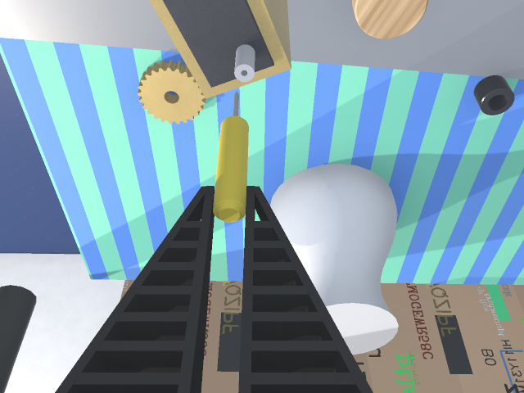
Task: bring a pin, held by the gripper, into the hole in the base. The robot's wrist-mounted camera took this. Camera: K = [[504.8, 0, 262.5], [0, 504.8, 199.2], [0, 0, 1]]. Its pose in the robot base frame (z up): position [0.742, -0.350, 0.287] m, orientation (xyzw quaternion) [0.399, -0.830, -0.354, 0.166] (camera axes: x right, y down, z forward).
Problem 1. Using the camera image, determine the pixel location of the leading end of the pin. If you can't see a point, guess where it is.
[237, 90]

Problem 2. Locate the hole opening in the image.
[244, 73]

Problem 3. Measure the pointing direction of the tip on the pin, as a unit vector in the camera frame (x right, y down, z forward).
[0.00, -0.72, 0.69]

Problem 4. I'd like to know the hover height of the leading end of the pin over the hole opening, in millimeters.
11 mm

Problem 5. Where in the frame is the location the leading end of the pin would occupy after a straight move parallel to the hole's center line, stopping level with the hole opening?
[238, 76]

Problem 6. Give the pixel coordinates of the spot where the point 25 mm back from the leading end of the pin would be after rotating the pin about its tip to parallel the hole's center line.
[234, 128]

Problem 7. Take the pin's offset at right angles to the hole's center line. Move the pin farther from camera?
No

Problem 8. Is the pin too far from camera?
Yes

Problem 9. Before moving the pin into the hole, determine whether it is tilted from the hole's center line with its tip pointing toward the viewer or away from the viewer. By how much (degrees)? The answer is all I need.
0°

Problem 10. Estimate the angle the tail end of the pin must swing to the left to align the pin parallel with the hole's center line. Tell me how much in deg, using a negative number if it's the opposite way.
0

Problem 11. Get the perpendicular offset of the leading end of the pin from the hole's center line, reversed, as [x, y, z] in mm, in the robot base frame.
[-0.6, -3.0, 0.0]

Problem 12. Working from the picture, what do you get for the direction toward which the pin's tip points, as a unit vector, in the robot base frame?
[0.01, 0.00, -1.00]

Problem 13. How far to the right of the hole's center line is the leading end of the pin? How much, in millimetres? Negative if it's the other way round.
-3

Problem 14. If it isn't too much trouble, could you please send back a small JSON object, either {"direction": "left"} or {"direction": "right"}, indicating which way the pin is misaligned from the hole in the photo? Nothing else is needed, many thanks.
{"direction": "left"}
